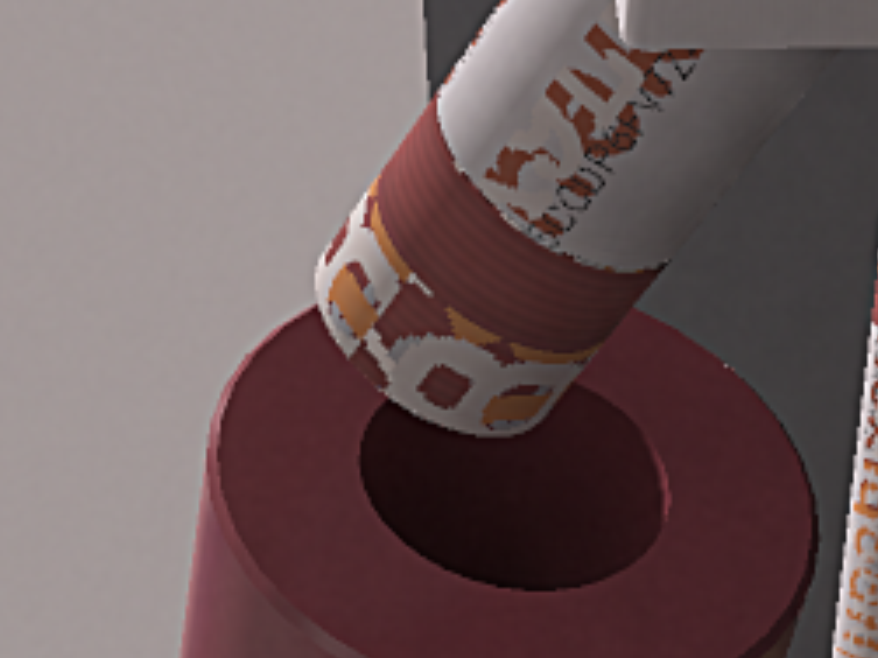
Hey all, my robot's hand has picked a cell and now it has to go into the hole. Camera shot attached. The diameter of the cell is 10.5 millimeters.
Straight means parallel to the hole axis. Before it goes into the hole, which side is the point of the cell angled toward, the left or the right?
It's angled toward the left.

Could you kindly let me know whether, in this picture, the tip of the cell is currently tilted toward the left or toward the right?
The tip is tilted toward the left.

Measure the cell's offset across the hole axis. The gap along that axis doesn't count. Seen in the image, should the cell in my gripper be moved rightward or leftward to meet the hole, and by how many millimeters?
Rightward, 4.3 mm

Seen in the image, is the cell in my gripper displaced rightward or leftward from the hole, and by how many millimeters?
Leftward, 4.3 mm

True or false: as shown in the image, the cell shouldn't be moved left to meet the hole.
True

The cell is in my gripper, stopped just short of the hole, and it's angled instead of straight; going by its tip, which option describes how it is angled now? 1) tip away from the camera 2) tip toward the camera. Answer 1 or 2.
2

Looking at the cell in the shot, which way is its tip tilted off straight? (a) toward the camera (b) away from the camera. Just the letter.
a
